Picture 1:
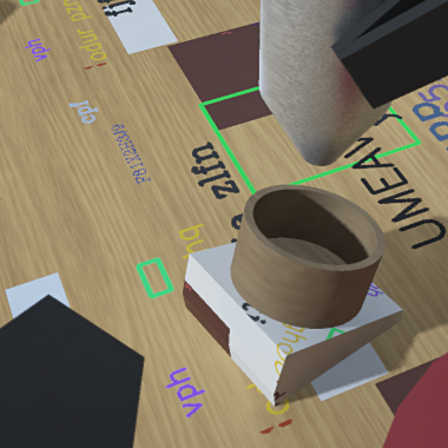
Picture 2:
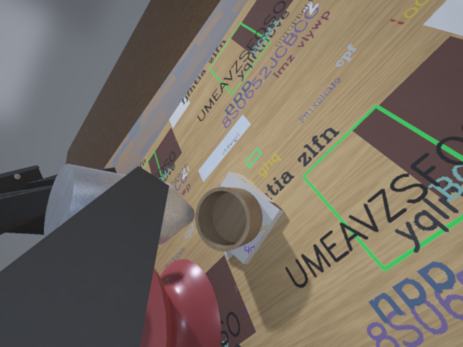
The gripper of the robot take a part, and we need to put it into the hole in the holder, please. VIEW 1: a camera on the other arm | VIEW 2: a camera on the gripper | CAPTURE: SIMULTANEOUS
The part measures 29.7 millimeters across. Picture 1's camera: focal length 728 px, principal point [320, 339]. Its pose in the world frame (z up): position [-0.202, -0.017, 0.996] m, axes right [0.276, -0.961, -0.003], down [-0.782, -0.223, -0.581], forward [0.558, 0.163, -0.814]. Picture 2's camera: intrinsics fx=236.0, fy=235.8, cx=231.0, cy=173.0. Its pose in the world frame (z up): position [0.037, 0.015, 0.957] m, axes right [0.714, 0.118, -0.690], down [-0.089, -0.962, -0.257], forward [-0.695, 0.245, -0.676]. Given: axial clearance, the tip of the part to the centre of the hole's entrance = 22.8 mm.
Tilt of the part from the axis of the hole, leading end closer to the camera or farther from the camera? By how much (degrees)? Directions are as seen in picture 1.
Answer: Farther, 12°
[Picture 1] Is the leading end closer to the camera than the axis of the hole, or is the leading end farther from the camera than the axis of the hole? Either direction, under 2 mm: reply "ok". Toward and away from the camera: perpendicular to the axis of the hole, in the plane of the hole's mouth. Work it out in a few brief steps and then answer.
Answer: Picture 1: leading end at [319, 154], hole at [316, 224]
Picture 2: leading end at [189, 215], hole at [220, 218]
Let g be the gap along the axis, d the offset away from picture 1's camera, and s the offset to the right in picture 1
s ≈ -4.3 mm
In picture 1 it looks 16.3 mm out along the axis: 0.85 g + 0.52 d + 0.01 s = 16.3
In picture 2 it looks 16.6 mm out along the axis: 0.52 g - 0.85 d + 0.08 s = 16.6
Solving: g = 22.9 mm, d = -5.9 mm
=> Closer
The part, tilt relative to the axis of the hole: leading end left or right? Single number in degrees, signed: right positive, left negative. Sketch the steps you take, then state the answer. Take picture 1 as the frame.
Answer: Leading end at [319, 154]
30 mm back along its center line: [331, 36]
If it were straight, that would be at [356, 29]
The difference has a component of 21.0 px left
At about 4.76 px/mm, that's 21.0 / 4.76 = 4.4 mm
Its tail end leans asin(4.4 / 30) = 8° that way, so its leading end points right
=> 8
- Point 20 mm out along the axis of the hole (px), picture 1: [336, 158]
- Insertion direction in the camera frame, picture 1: [-0.26, 0.72, 0.64]
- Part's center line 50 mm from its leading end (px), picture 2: [87, 206]
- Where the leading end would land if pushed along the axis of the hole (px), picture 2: [212, 212]
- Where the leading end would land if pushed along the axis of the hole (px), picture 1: [296, 231]
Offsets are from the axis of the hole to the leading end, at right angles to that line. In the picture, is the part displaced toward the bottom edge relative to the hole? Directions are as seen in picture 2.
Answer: No
